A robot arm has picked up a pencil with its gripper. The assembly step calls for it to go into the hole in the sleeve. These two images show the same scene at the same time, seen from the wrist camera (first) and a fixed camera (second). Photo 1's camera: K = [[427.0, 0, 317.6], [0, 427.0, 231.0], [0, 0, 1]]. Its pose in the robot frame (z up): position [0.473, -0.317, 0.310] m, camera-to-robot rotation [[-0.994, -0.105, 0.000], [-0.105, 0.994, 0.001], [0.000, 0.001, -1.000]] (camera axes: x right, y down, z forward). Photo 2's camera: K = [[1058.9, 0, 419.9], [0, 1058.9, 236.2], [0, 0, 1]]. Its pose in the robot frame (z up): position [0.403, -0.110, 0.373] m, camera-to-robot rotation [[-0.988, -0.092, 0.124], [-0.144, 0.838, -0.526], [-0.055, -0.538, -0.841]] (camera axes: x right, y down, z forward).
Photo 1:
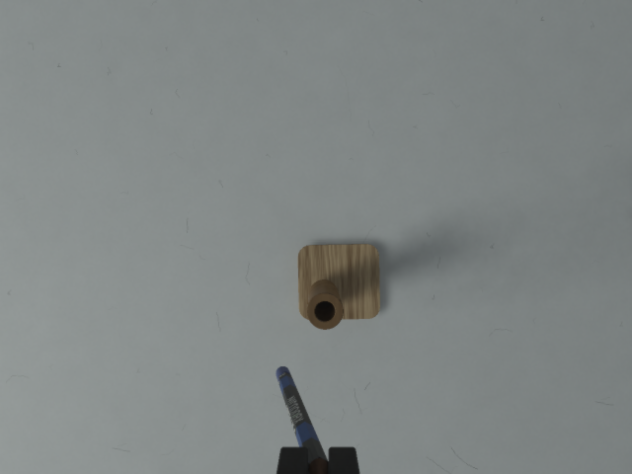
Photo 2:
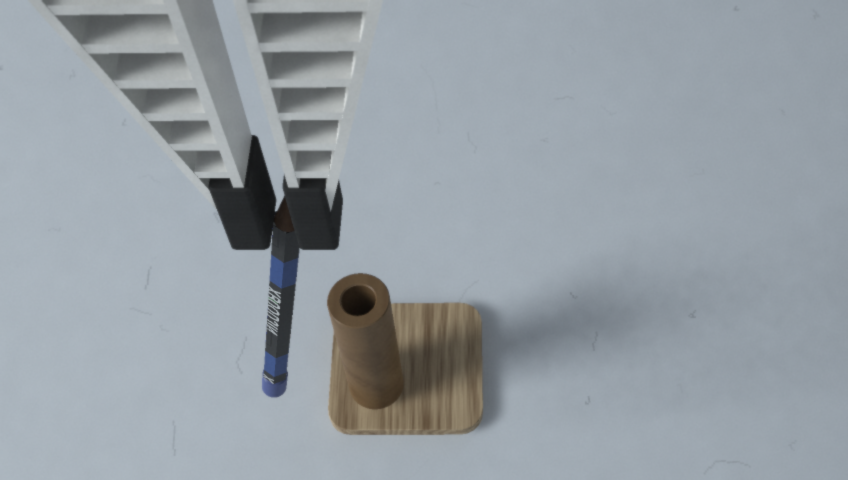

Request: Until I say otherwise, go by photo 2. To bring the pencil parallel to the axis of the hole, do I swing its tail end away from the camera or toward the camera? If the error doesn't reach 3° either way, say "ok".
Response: Away

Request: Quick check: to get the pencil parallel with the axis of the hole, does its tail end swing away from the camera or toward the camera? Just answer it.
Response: Away

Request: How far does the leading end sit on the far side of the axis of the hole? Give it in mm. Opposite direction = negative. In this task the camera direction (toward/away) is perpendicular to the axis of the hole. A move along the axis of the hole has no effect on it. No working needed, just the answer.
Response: -23.0

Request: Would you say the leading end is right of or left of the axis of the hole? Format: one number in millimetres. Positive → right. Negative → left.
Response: -33.5

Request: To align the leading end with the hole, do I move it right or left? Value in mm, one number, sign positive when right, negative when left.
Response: +33.5

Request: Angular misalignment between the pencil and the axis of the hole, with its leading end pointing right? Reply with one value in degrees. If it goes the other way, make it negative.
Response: -11

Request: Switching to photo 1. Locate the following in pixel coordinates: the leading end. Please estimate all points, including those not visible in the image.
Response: (282, 372)

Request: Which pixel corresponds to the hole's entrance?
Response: (325, 311)

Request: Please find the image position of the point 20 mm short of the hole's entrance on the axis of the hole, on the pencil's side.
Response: (325, 318)

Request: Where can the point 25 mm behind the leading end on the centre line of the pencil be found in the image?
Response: (288, 388)

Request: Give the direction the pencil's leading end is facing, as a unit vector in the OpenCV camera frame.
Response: [-0.20, 0.00, 0.98]

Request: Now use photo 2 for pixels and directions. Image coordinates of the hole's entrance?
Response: (358, 299)

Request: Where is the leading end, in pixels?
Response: (274, 387)

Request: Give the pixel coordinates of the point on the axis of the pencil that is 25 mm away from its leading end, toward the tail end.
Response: (277, 352)

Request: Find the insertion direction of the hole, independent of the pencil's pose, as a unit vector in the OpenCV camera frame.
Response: [0.06, 0.54, 0.84]

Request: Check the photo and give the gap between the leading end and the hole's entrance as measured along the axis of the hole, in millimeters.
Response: 3.3

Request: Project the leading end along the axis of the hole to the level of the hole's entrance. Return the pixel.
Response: (275, 391)

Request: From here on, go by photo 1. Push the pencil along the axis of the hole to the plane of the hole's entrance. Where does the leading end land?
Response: (282, 370)
